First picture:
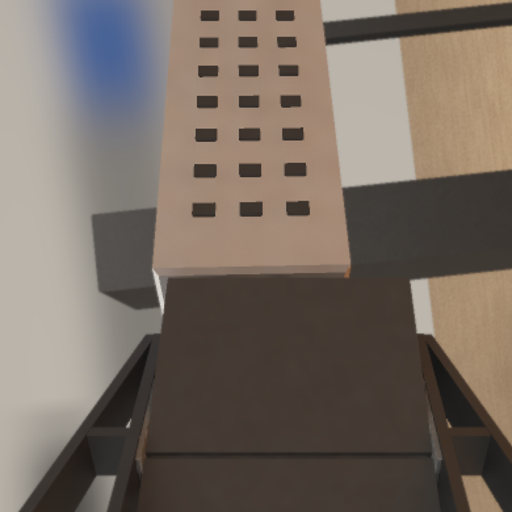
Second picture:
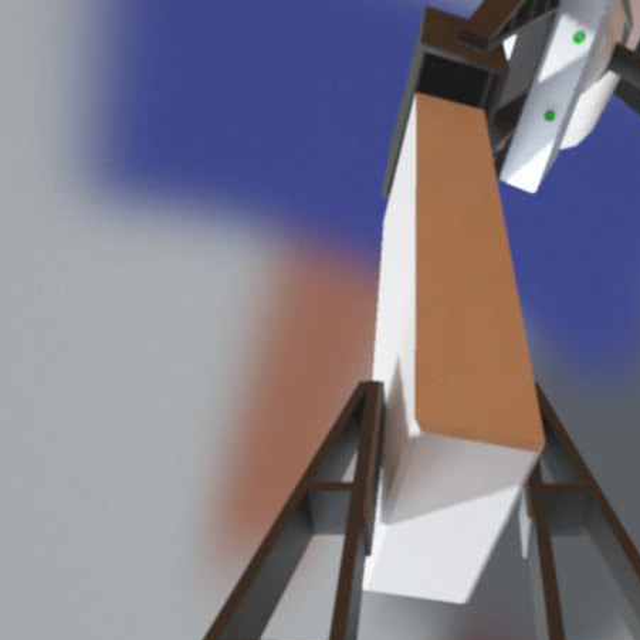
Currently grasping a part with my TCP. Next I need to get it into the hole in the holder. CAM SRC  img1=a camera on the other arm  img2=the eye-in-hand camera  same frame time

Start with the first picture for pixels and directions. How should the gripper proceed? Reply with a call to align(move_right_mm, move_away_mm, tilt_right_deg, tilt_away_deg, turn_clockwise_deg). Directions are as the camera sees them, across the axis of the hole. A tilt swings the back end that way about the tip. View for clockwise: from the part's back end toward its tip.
align(7.6, -1.3, 2, 3, 1)
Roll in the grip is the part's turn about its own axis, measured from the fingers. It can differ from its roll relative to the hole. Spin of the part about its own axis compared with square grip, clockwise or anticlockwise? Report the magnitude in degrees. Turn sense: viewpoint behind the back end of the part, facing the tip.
15° clockwise
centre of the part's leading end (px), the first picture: (253, 299)
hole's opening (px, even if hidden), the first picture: (288, 318)
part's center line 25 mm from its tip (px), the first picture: (251, 215)
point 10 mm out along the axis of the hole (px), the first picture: (288, 282)
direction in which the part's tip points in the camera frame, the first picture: [0.04, 0.84, -0.54]
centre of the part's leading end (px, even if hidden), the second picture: (431, 166)
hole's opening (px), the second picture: (442, 136)
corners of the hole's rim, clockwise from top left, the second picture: (426, 52), (500, 75), (456, 210), (389, 192)
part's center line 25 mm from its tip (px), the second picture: (433, 205)
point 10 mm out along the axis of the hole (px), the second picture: (442, 147)
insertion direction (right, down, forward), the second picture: [0.01, -0.59, 0.81]
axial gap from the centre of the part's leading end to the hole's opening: 5.9 mm
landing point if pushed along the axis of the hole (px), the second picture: (432, 159)
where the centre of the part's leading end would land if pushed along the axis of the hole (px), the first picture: (252, 321)
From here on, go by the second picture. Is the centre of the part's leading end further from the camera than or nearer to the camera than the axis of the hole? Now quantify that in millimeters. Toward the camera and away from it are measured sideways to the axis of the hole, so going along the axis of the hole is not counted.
7.2 mm further
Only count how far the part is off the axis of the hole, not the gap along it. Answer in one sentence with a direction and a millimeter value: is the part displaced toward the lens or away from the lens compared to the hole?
It is displaced 7.2 mm away from the lens.
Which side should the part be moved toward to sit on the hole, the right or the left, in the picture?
right
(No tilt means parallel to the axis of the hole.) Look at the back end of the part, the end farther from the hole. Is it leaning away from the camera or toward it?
Away
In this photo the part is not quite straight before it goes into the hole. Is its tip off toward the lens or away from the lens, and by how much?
Toward the lens, 3°
